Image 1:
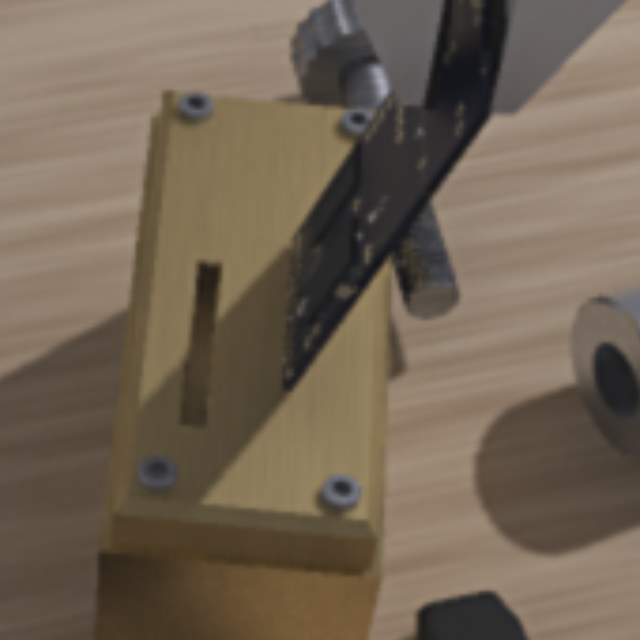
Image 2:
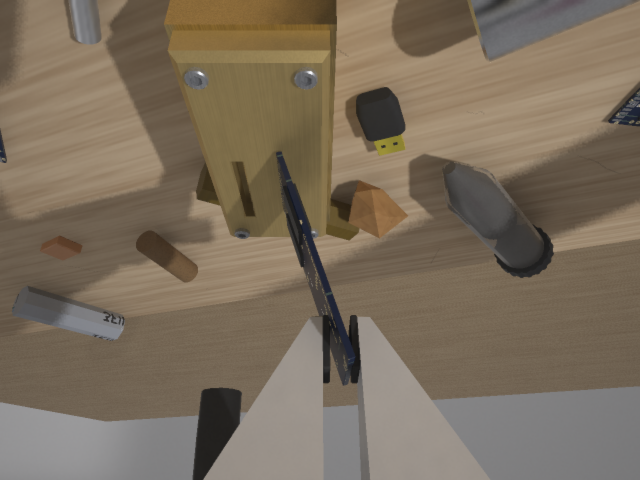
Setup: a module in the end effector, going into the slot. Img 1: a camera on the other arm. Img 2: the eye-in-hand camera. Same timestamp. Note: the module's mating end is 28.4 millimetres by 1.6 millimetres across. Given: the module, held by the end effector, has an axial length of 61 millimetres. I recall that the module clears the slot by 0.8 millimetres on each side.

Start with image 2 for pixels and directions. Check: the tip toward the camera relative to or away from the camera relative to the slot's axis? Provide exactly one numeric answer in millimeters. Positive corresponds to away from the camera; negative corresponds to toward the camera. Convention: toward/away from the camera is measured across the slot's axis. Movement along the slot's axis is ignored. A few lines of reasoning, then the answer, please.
Image 2: tip at [282, 181], slot at [244, 192]
Image 1: tip at [291, 314], slot at [201, 341]
Let g be the gap along the axis, d the offset away from image 2's camera, and s the offset to the right in image 2
s ≈ 11.4 mm
In image 2 it looks -4.6 mm out along the axis: 0.82 g + 0.57 d - 0.03 s = -4.6
In image 1 it looks 5.3 mm out along the axis: 0.64 g - 0.76 d - 0.11 s = 5.3
Solving: g = 0.5 mm, d = -8.2 mm
=> -8.2
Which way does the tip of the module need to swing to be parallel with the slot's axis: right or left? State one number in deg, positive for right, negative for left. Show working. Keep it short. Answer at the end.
Tip at [282, 181]
50 mm back along its center line: [334, 333]
If it were straight, that would be at [273, 341]
The difference has a component of 59.7 px right
At about 3.91 px/mm, that's 59.7 / 3.91 = 15.3 mm
Its rear end leans asin(15.3 / 50) = 18° that way, so its tip points left
=> 18
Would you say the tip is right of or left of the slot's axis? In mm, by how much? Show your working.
Tip at [282, 181], slot at [244, 192]
Gap along the axis ≈ 0.5 mm
Pushed straight in, it lands at [282, 180]
Its miss has a component of 36.8 px right
Scale that way ≈ 3.23 px/mm
Offset = 36.8 / 3.23 = 11.4 mm
=> right, 11.4 mm
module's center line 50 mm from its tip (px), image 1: [448, 87]
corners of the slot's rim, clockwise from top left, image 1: [198, 261], [220, 263], [205, 425], [182, 423]
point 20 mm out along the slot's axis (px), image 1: [211, 247]
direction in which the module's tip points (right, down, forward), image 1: [-0.37, 0.52, 0.77]
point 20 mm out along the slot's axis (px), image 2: [238, 247]
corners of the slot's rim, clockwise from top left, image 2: [231, 162], [242, 162], [255, 217], [245, 217]
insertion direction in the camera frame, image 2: [0.00, -0.87, 0.49]
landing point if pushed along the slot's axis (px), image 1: [291, 316]
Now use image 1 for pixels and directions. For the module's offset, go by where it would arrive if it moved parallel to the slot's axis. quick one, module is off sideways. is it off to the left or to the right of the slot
to the right
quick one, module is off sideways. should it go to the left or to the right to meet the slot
to the left
